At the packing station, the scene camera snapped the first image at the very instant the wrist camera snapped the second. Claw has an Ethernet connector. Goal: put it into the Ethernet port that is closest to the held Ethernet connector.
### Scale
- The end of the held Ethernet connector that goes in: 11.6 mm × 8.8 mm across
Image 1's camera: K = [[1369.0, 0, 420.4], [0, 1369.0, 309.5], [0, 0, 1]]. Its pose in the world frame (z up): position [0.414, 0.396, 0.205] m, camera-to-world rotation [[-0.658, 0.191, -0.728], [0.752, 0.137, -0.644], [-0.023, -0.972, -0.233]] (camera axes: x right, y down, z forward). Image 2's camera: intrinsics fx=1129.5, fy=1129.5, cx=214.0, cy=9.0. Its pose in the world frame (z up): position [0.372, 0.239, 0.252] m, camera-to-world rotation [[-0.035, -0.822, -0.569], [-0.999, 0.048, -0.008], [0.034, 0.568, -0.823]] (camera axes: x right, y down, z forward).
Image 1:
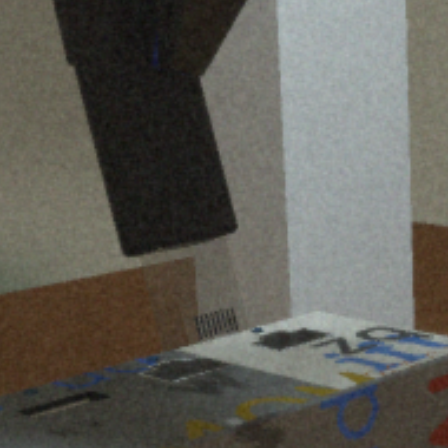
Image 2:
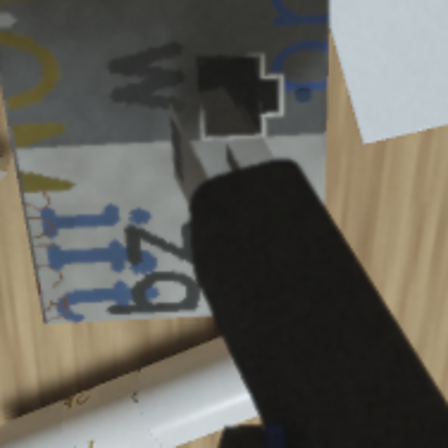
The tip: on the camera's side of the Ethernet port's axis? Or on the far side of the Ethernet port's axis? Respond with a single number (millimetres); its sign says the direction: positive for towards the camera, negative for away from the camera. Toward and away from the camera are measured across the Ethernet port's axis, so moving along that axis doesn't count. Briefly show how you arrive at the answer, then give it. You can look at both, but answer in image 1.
Image 1: tip at (206, 341), Ethernet port at (187, 369)
Image 2: tip at (198, 131), Ethernet port at (231, 97)
Let g be the gap along the axis, d the offset away from image 1's camera, and s the offset to the right in image 1
s ≈ 3.2 mm
In image 1 it looks 4.0 mm out along the axis: 0.96 g + 0.27 d = 4.0
In image 2 it looks -4.2 mm across the axis (right is positive): 0.76 d - 0.65 s = -4.2
Solving: g = 5.0 mm, d = -2.8 mm
So: 2.8
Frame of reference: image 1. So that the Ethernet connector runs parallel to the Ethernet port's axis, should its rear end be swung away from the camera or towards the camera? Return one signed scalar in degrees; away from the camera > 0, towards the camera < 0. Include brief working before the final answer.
If it were straight, the Ethernet connector would be seen about 76° from end-on
It's seen about 90° from end-on
Its rear end leans 90 - 76 = 14° away from the camera, so its tip points towards the camera
So: -14
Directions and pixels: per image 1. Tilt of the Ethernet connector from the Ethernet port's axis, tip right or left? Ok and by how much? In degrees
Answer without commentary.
11 degrees right
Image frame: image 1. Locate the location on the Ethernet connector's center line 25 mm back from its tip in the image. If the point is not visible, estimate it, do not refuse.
(165, 179)
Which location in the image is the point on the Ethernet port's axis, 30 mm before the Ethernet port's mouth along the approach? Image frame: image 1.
(174, 173)
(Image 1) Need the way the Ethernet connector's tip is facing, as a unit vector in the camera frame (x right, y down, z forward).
[0.25, 0.97, 0.01]
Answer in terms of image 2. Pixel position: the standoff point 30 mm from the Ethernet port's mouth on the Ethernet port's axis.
(246, 292)
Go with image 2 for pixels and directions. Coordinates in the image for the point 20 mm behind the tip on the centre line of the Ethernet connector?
(262, 252)
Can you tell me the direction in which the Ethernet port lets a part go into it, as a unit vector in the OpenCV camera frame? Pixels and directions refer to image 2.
[-0.03, -0.57, 0.82]
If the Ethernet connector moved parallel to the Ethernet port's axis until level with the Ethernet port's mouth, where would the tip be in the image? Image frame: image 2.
(197, 104)
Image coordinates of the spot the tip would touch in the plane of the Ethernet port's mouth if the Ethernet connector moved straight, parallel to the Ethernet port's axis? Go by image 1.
(208, 372)
